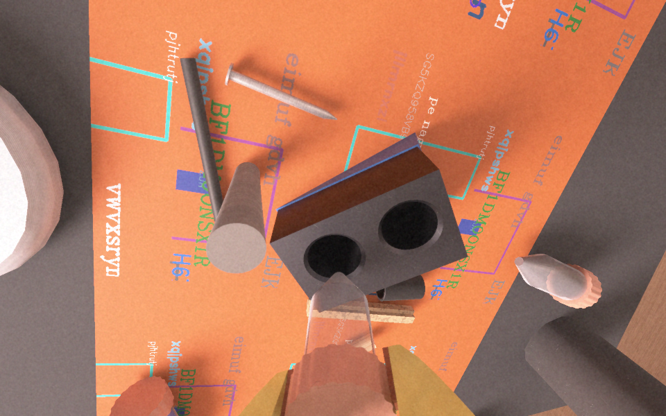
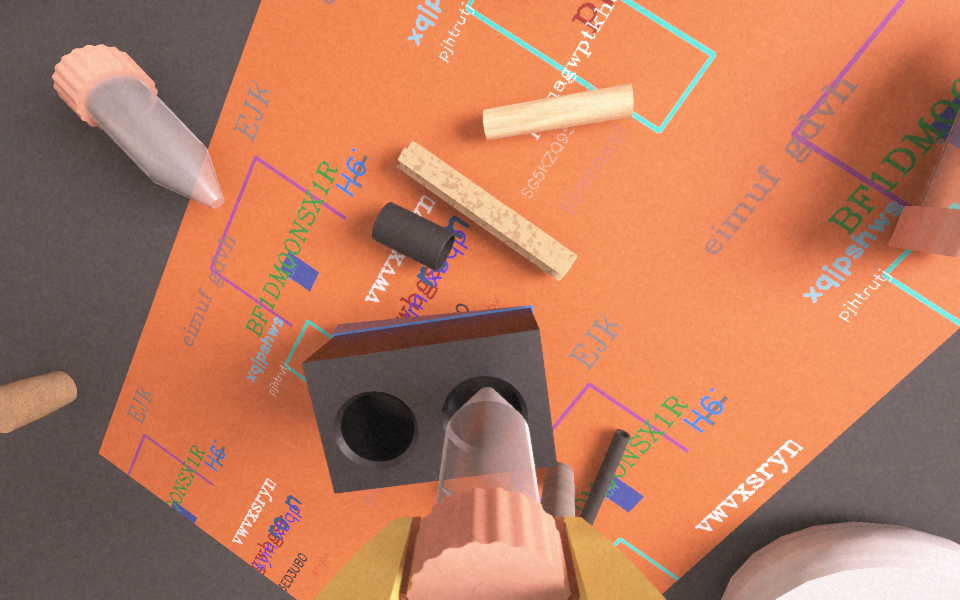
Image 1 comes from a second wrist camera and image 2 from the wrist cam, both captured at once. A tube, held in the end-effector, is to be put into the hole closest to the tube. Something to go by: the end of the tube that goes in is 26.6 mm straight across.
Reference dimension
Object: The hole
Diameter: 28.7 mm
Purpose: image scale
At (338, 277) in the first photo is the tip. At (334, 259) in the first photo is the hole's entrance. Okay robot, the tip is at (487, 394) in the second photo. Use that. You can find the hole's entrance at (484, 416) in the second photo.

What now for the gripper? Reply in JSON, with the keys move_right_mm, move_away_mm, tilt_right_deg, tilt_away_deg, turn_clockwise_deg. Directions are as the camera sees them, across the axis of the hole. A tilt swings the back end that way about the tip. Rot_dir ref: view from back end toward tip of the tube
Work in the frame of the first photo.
{"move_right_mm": -1.5, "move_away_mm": -9.9, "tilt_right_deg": 2, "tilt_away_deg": 8, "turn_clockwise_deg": 0}
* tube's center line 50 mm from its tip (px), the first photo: (339, 352)
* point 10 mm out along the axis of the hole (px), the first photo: (335, 272)
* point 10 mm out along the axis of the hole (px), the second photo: (484, 429)
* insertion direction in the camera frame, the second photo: [0.02, -0.21, 0.98]
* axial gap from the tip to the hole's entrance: 2.6 mm
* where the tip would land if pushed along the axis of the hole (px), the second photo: (487, 391)
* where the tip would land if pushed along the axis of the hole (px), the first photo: (338, 274)

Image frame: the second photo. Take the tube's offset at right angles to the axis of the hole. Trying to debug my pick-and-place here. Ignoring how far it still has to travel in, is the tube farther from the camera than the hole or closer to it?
Closer

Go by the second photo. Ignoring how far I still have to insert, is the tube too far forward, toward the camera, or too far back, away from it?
It's too far forward.
